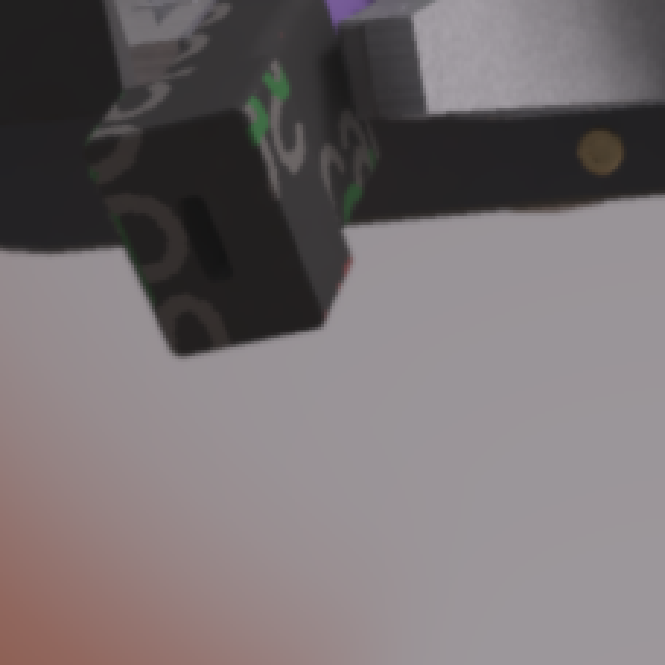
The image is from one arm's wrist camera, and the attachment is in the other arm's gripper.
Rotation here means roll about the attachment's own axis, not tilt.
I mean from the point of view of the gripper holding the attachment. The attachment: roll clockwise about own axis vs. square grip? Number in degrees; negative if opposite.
7.2

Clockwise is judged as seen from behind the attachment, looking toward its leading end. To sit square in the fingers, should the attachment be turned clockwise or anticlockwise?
Anticlockwise

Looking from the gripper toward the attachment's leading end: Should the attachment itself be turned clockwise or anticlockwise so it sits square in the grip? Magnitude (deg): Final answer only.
Anticlockwise, 7.2°
